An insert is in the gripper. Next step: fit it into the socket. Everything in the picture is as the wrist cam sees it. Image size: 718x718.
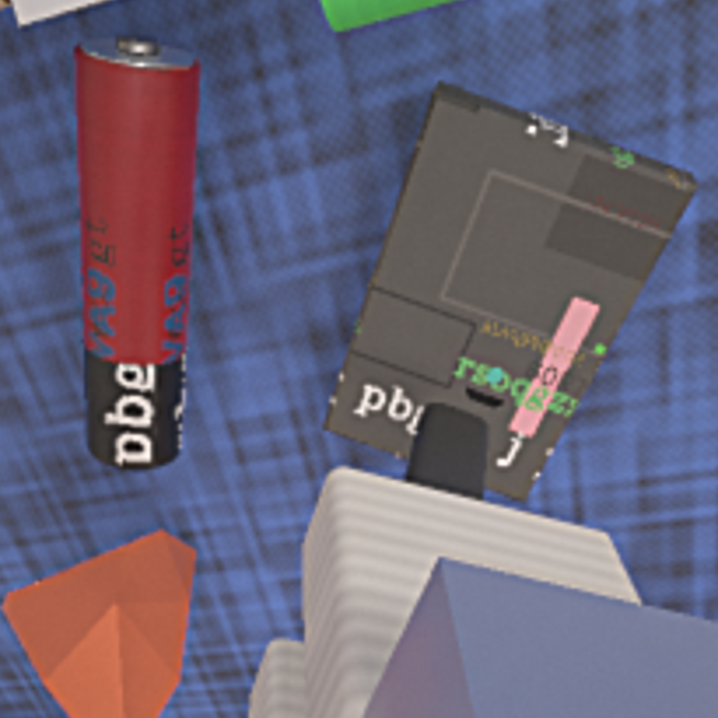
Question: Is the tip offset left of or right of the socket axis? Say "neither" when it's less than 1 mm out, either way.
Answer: Left
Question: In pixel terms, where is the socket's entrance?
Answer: (483, 398)
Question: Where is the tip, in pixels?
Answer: (455, 410)
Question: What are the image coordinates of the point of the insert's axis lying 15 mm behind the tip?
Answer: (447, 461)
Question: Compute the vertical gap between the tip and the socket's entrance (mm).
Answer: 6.0
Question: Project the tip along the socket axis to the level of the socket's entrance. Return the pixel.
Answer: (459, 391)
